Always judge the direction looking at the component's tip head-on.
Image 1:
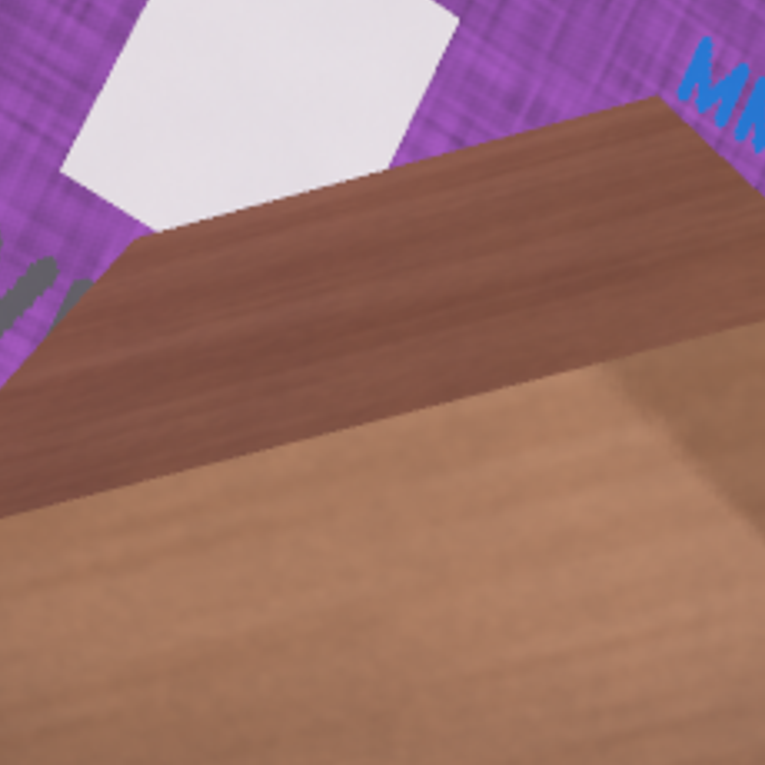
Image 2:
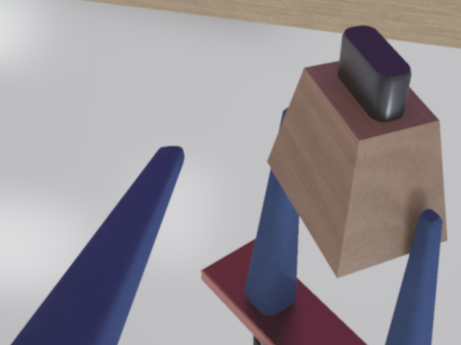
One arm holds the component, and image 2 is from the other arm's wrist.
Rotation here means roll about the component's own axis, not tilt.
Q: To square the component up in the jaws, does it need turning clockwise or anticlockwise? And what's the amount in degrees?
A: Anticlockwise, 16°

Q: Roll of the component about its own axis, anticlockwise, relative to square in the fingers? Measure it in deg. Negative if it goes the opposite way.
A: -16
